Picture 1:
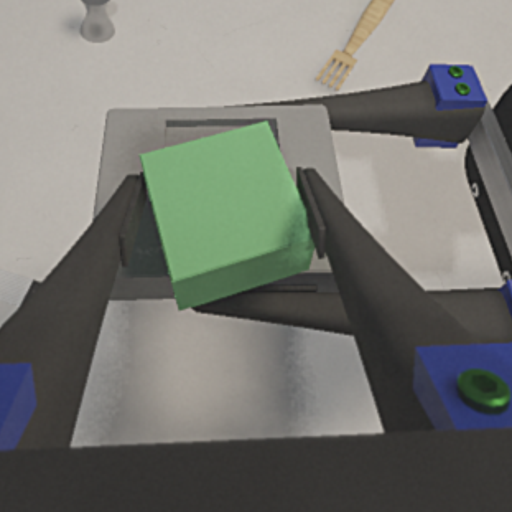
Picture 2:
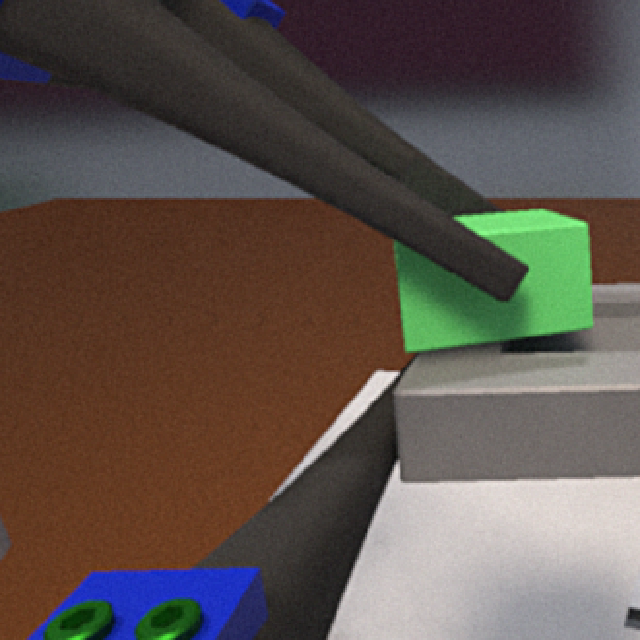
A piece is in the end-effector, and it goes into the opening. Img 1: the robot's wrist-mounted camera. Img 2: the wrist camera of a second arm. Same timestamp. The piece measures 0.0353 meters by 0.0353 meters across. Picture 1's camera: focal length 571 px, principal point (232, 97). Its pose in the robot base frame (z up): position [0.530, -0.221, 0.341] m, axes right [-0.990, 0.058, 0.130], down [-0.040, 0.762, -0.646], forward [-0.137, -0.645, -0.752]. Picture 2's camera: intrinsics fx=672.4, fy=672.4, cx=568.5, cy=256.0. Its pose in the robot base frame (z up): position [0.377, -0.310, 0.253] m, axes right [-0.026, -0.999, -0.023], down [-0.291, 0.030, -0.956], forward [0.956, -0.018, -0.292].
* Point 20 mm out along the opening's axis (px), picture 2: (591, 230)
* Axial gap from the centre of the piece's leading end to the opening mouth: 1.6 mm
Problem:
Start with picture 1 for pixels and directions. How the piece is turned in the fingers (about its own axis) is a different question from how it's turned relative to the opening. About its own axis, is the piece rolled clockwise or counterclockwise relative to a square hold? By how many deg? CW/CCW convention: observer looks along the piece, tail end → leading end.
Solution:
15° counterclockwise
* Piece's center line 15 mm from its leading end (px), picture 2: (482, 249)
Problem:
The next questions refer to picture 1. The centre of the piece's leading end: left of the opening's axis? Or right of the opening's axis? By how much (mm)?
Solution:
0.9 mm right
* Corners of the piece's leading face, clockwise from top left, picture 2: (402, 311), (548, 294), (590, 328), (408, 353)
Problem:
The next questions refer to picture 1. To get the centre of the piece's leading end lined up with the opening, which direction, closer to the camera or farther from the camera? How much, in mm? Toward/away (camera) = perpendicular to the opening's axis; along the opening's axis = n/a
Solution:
22.0 mm farther
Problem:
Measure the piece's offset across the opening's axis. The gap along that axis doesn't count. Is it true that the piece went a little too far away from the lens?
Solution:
No
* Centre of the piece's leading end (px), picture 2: (488, 319)
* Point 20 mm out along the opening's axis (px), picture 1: (223, 125)
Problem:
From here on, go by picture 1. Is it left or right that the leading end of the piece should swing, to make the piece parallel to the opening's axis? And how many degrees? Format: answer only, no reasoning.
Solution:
1° left
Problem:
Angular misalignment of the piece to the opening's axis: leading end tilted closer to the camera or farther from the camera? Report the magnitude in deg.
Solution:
2° farther
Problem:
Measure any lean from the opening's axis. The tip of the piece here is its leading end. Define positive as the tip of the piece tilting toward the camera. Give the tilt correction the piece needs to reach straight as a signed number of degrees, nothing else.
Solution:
2
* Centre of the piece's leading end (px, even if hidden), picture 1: (225, 229)
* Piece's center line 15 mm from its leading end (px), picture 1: (224, 203)
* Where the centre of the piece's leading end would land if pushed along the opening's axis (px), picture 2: (489, 327)
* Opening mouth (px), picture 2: (593, 324)
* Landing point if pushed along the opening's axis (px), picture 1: (224, 232)
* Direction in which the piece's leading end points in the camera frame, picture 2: [0.06, 0.99, 0.16]
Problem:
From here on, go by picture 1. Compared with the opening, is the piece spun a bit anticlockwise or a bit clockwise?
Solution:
anticlockwise
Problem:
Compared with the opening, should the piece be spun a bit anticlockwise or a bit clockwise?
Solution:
clockwise
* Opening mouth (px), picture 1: (222, 165)
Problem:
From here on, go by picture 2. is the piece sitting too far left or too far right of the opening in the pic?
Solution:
too far left
